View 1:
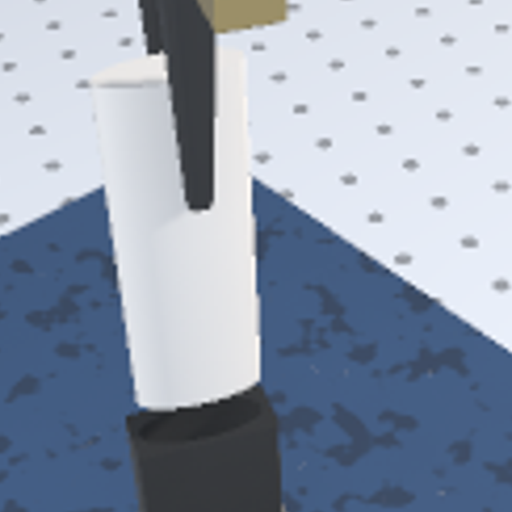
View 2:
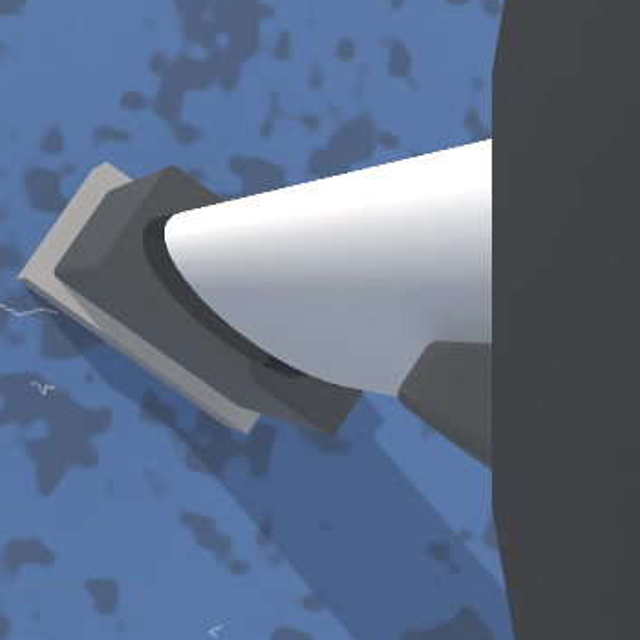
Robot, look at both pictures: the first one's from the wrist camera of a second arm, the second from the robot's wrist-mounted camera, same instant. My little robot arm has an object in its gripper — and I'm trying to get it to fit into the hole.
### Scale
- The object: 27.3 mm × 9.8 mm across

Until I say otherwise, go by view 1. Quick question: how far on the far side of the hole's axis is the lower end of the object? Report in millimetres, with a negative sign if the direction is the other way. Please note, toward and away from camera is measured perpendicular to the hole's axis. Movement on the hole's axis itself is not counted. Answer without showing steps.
0
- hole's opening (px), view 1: (201, 420)
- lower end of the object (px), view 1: (199, 387)
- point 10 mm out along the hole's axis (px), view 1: (198, 387)
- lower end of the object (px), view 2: (277, 300)
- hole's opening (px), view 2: (252, 301)
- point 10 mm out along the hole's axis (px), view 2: (279, 302)
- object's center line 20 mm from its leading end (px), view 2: (346, 302)
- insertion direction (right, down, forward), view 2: [-0.14, 0.00, 0.99]
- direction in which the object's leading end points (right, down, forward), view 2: [-0.15, 0.00, 0.99]
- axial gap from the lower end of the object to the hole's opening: 10 mm
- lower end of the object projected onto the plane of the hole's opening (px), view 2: (250, 299)
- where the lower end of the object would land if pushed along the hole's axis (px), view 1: (202, 420)
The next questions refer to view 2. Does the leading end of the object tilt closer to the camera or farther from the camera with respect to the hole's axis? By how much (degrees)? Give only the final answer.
0°
